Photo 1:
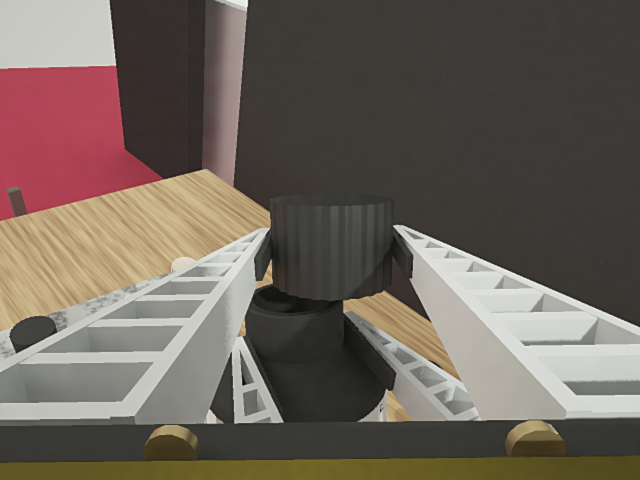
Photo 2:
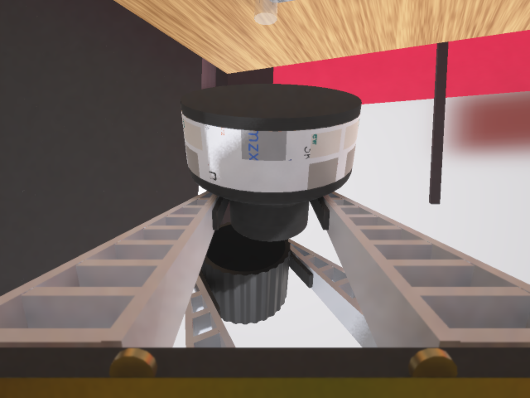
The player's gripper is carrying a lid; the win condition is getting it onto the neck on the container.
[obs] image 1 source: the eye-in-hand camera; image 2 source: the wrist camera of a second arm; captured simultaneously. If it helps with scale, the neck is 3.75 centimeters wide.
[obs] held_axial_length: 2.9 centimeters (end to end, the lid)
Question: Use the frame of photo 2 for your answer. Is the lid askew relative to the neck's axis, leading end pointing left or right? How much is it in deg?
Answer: Right, 1°

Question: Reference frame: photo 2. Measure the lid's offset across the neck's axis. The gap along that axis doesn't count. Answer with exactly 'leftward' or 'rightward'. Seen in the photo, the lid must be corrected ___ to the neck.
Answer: rightward

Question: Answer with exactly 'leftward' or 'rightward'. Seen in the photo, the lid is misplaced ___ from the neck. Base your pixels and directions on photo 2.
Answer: leftward

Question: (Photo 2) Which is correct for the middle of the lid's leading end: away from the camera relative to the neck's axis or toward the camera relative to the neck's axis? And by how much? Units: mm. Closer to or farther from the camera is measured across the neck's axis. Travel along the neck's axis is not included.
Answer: Toward, 9.3 mm

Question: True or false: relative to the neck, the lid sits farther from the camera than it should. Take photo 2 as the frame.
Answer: False
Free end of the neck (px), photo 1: [293, 296]
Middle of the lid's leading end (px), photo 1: [331, 279]
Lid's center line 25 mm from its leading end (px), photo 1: [331, 211]
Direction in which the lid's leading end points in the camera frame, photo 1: [0.01, 0.98, 0.21]
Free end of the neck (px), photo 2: [269, 219]
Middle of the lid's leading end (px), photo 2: [245, 244]
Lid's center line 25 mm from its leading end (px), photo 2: [245, 284]
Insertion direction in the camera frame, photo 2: [0.01, -0.88, -0.47]
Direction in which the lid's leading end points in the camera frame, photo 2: [0.03, -0.88, -0.48]
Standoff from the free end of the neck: 7.7 mm
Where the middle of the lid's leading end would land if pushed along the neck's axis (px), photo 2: [244, 230]
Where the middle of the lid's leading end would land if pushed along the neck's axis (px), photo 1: [332, 299]
